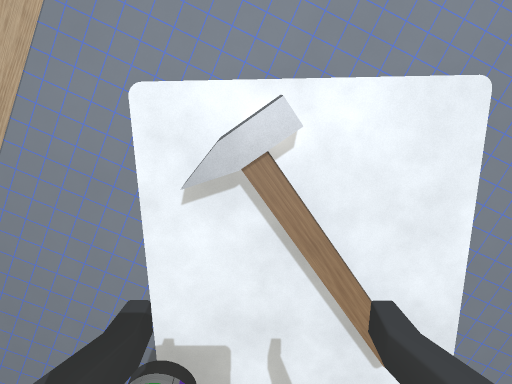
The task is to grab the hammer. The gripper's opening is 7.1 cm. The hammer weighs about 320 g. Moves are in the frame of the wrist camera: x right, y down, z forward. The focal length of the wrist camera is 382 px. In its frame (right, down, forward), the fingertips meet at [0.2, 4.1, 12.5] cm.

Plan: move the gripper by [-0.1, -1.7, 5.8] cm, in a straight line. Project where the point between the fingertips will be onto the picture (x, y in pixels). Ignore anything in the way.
[258, 242]

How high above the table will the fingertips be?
9.5 cm

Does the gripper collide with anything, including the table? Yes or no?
No
